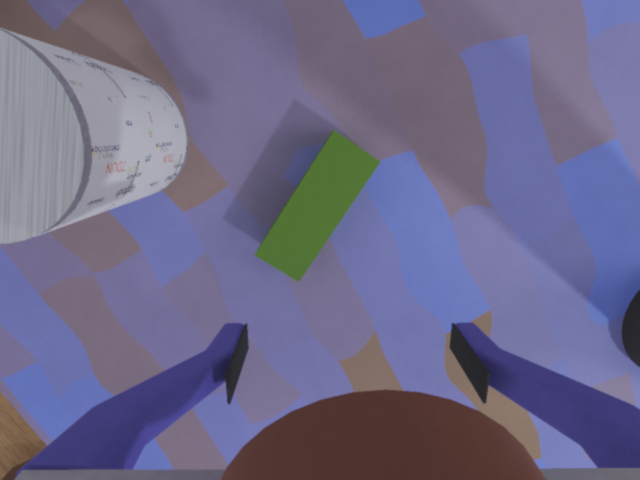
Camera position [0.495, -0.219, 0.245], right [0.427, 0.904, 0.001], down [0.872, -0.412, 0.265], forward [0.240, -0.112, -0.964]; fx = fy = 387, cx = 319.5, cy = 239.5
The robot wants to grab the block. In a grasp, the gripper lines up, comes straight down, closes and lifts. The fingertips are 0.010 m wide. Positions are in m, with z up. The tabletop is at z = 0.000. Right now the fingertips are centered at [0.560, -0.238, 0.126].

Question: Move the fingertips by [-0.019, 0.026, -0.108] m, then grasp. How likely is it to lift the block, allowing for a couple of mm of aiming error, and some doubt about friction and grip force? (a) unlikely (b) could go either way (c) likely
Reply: a

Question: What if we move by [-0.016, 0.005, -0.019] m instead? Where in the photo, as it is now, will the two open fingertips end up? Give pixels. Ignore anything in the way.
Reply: [249, 270] and [432, 270]

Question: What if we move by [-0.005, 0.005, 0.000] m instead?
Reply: [253, 319] and [458, 319]
